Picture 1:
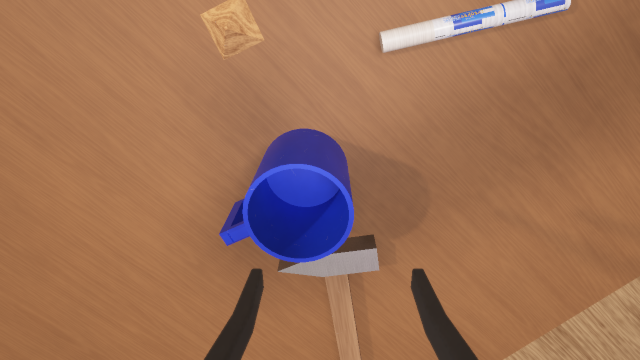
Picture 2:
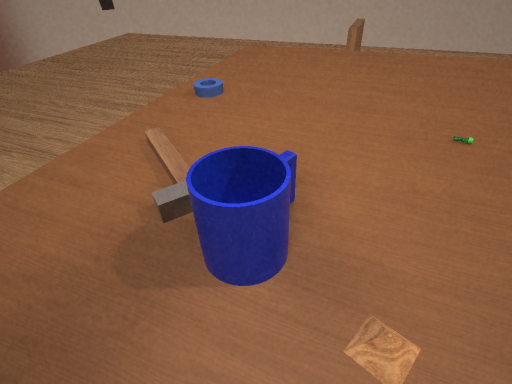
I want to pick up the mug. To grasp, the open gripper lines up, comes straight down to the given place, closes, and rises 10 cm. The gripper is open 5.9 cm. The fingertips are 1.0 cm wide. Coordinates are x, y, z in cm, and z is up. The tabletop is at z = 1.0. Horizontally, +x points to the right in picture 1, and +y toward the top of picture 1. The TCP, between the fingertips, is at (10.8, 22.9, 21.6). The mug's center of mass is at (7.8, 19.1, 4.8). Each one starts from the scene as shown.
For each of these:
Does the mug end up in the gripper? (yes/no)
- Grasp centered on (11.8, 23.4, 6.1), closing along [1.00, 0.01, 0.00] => no
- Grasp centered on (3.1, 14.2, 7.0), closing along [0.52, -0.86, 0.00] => no
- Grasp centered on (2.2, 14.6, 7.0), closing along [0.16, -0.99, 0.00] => no
